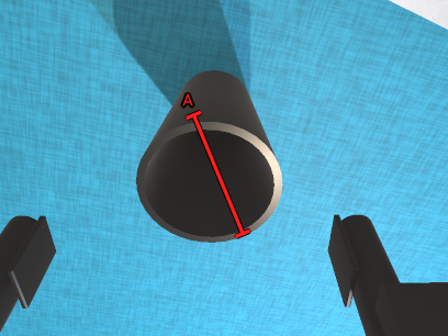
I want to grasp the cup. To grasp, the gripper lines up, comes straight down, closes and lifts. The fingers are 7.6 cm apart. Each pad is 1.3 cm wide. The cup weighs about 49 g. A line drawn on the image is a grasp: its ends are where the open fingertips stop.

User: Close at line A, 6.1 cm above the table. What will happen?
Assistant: A finger hits the cup on the way in.
